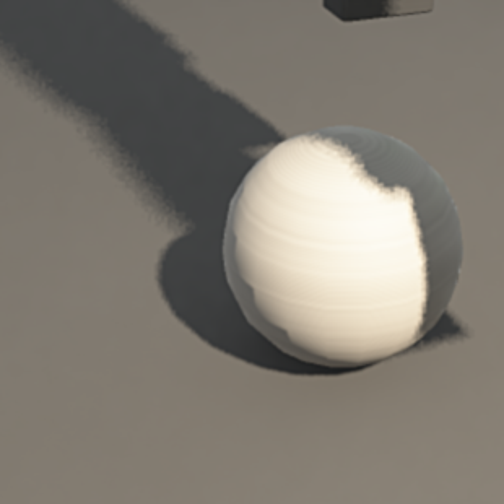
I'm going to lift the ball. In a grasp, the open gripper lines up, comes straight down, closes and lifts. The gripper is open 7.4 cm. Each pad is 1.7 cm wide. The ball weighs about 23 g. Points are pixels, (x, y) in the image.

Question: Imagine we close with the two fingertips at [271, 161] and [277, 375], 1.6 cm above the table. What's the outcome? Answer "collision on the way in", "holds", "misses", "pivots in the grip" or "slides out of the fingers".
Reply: holds
